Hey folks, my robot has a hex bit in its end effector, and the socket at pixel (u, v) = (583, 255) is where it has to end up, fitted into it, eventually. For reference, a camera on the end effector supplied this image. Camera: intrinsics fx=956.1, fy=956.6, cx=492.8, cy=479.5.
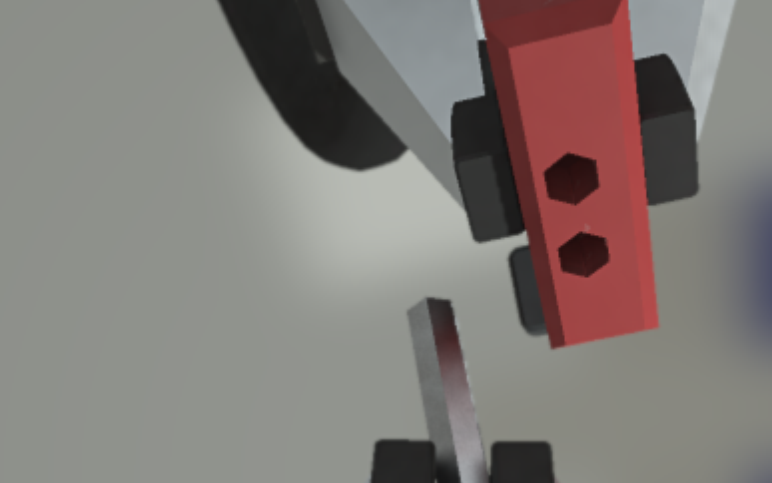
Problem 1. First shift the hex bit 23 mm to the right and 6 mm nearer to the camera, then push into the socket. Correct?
Not yet. Swing the hex bit's back end 5° to the left and 10° nearer to the camera, pivoting on its tip. Then make that move, and guide it straight in.
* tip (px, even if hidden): (431, 311)
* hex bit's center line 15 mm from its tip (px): (446, 391)
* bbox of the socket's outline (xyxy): [558, 232, 609, 276]

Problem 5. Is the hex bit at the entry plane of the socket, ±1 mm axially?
yes
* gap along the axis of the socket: 1 mm
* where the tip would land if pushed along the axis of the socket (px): (431, 308)
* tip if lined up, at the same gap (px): (584, 258)
